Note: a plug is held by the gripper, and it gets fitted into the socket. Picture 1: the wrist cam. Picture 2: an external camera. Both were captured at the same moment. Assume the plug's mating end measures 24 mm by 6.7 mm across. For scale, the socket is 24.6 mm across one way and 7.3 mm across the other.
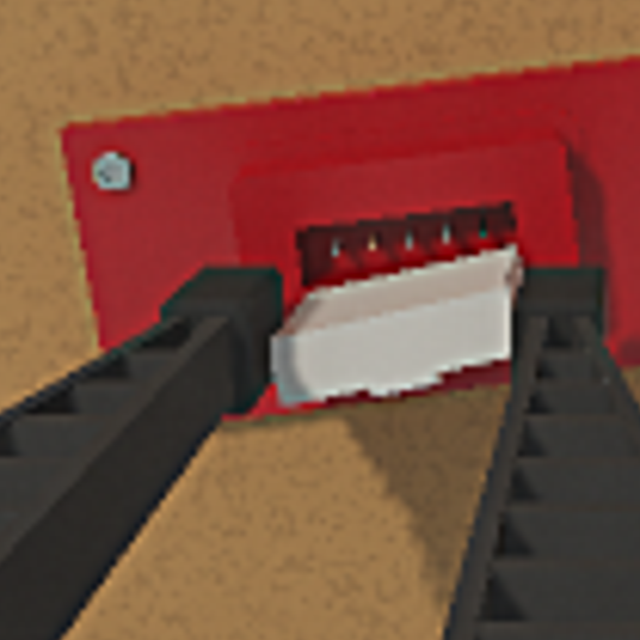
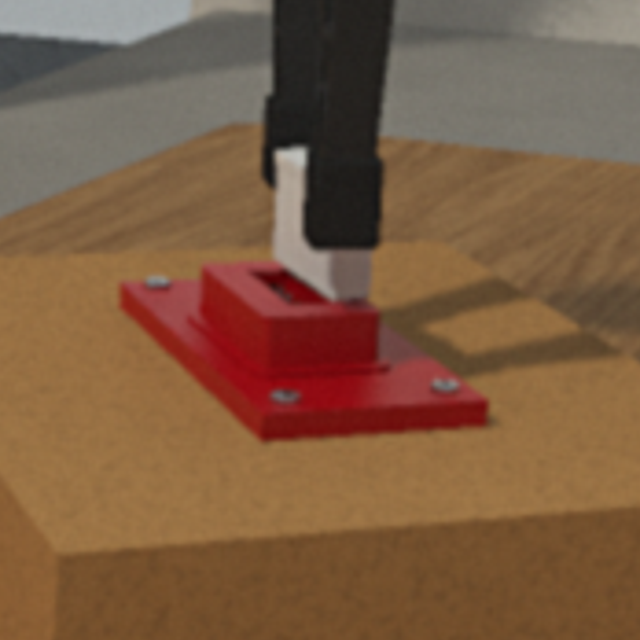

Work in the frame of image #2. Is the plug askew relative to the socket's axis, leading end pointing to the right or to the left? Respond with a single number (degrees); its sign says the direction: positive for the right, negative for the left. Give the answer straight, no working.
0
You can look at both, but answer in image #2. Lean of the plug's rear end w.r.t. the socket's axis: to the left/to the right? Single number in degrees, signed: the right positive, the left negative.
0
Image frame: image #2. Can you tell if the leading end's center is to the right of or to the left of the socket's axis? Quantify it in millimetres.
5.3 mm right
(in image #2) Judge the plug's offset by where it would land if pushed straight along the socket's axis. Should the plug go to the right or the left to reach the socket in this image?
The left
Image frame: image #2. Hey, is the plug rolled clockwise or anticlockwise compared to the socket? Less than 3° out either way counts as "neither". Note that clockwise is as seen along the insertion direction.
anticlockwise
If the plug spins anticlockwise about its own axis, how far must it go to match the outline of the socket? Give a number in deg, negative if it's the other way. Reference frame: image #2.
-7
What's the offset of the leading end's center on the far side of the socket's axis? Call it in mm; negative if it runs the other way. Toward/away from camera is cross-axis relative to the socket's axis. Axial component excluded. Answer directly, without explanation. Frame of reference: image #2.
2.4
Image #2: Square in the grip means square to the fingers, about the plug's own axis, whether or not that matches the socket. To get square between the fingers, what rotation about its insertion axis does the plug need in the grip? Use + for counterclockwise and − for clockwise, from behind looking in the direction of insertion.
-13°
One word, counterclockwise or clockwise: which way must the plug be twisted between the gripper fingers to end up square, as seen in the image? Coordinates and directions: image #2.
clockwise
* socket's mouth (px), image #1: (408, 246)
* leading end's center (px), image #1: (420, 297)
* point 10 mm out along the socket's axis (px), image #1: (402, 270)
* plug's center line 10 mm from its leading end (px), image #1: (407, 322)
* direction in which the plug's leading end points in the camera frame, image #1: [0.00, -0.19, 0.98]
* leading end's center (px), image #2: (320, 278)
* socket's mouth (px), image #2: (288, 286)
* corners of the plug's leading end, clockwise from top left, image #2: (273, 259), (308, 255), (369, 298), (333, 302)
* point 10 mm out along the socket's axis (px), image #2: (291, 228)
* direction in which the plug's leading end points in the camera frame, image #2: [-0.07, 0.98, 0.18]
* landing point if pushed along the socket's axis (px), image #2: (320, 284)
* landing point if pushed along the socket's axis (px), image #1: (420, 294)
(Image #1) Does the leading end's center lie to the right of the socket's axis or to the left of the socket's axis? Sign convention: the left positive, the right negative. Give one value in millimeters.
-2.4
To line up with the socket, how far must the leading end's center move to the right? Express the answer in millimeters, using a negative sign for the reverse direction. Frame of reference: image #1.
-2.4
